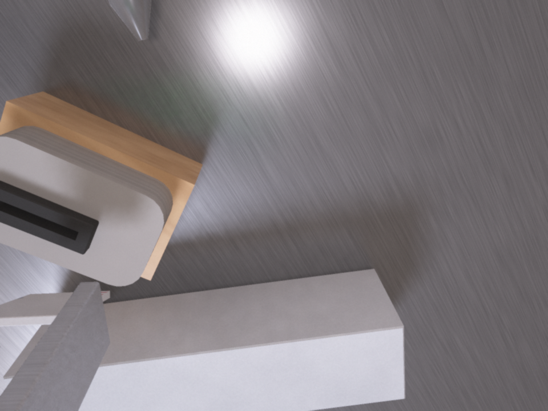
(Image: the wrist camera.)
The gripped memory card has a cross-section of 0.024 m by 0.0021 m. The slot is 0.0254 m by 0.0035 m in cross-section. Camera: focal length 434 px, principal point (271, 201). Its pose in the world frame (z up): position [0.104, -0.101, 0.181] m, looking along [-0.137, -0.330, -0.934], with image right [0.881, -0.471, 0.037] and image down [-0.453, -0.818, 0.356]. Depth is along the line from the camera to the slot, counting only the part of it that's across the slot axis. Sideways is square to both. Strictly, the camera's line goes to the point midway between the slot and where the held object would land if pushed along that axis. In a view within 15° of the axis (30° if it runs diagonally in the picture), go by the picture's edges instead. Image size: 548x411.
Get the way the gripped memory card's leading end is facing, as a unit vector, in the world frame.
[-0.18, -0.33, -0.92]

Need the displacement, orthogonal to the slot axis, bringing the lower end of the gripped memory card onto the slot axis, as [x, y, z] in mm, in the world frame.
[-2.5, 22.6, 0.0]

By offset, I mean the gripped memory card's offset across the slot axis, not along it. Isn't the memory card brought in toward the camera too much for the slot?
No

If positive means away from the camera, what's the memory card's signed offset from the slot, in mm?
+4.3 mm

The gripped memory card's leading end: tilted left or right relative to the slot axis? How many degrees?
Right, 15 degrees

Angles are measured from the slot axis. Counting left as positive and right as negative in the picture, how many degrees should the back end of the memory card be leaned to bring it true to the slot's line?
-15°

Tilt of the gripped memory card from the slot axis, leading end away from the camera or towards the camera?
Away

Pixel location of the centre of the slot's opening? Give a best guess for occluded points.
(38, 221)

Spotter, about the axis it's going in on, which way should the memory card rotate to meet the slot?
Clockwise

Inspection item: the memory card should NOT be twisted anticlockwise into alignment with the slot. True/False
True

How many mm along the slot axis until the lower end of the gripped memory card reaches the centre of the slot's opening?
14.8 mm

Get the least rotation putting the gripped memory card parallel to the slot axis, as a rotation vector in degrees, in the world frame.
[20, -11, 0]

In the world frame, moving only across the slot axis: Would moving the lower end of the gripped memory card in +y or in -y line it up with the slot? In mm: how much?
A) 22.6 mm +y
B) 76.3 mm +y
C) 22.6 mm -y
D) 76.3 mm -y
A

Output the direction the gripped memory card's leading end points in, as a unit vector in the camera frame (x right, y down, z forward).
[-0.04, 0.03, 1.00]

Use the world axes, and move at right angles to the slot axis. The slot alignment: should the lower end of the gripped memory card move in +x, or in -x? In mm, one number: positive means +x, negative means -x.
-2.5

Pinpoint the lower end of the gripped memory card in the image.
(70, 295)

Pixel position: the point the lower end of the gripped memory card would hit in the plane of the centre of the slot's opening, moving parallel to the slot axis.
(87, 271)
